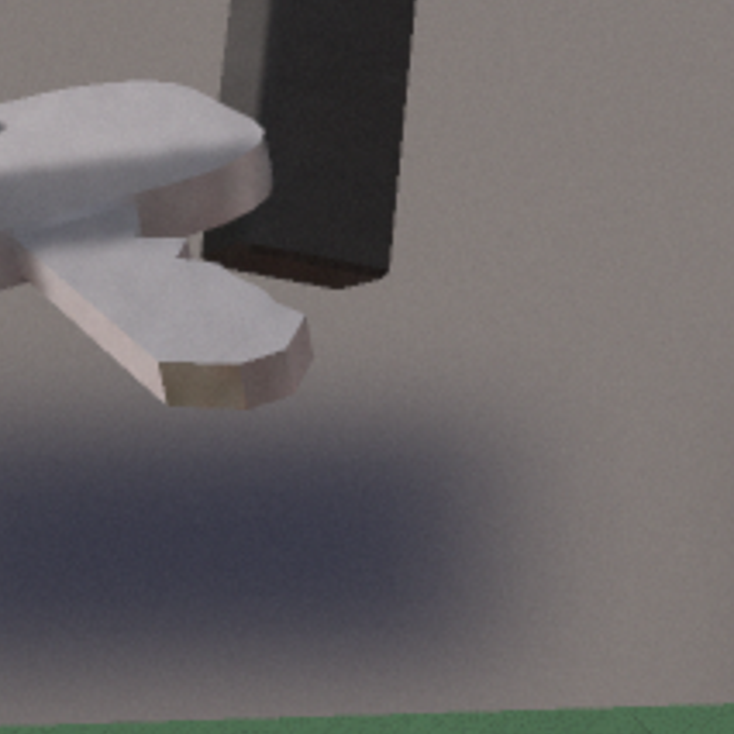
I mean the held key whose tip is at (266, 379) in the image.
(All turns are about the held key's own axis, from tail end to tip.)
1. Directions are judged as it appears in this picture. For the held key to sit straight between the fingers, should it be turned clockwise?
yes
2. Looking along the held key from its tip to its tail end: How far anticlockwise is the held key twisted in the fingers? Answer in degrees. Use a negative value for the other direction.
26.9
